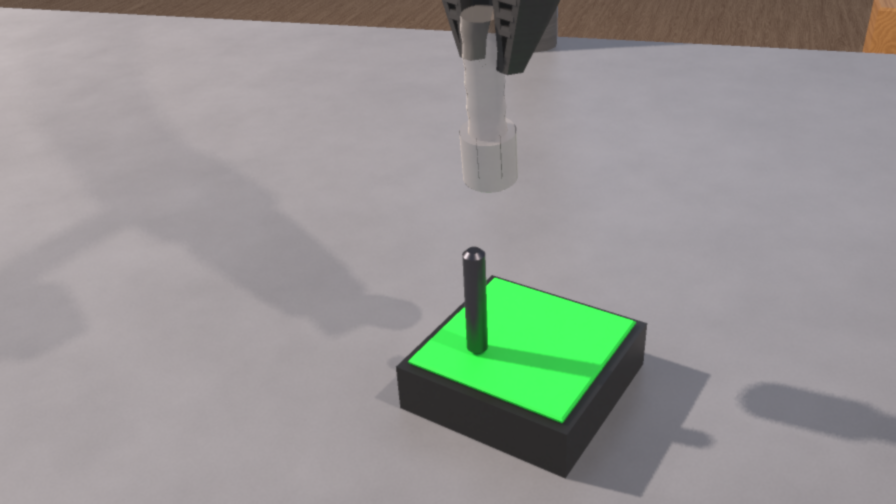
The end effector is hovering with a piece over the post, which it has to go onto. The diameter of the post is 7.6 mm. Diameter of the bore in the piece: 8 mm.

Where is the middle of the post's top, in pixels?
[473, 250]
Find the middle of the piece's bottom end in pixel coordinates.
[490, 176]
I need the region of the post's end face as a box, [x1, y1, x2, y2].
[466, 246, 480, 253]
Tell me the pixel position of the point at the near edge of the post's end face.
[473, 254]
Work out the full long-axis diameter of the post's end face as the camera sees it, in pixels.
14 px
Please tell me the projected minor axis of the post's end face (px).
7 px
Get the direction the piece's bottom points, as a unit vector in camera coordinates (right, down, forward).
[0.08, 0.76, 0.65]
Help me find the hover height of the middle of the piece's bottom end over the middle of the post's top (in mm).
15 mm
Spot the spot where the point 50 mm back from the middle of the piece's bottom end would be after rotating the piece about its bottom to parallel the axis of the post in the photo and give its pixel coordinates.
[486, 30]
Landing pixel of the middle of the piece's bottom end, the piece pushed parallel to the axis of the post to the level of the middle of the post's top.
[491, 214]
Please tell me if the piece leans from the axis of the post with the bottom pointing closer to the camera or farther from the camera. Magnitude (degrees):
Farther, 9°
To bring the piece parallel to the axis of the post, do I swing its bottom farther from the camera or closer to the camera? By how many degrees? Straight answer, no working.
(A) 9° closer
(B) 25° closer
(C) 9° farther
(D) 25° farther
A
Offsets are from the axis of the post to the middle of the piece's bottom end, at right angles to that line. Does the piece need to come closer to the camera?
Yes.
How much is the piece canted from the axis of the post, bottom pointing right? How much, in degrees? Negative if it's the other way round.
+2
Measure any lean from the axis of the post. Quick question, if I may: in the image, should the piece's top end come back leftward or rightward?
It should come back 2° rightward.
